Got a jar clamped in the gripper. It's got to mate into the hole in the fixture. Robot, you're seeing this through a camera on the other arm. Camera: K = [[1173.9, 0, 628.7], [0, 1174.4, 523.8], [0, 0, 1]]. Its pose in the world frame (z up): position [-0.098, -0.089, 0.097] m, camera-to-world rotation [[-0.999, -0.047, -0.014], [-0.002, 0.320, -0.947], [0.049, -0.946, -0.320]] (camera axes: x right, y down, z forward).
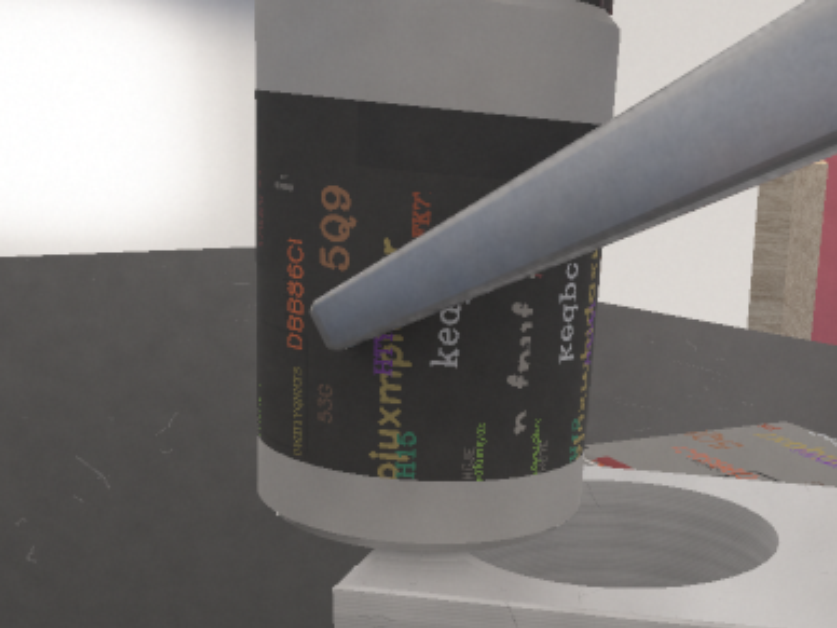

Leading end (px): (422, 501)
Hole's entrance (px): (615, 527)
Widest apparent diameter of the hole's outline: 327 px
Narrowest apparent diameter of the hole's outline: 107 px
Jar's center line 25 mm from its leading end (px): (428, 345)
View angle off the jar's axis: 71.8°
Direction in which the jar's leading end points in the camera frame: [-0.09, 0.94, 0.32]
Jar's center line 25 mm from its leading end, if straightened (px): (421, 345)
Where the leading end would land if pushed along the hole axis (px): (422, 509)
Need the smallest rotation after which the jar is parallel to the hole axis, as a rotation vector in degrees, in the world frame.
[0, 3, 0]
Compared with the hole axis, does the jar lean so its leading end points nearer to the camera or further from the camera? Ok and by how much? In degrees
0.3° further
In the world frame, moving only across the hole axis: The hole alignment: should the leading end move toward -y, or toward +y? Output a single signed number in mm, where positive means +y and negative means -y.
+4.4
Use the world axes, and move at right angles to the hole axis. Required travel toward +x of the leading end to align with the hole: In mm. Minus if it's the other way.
-30.9
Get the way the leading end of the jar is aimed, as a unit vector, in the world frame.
[0.05, 0.00, -1.00]
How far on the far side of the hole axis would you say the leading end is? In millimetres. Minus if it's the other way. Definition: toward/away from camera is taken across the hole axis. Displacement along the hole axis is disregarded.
+7.1
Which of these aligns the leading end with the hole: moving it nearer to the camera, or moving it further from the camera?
Nearer
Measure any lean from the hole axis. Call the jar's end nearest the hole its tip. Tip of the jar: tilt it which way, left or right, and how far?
2.6° to the right
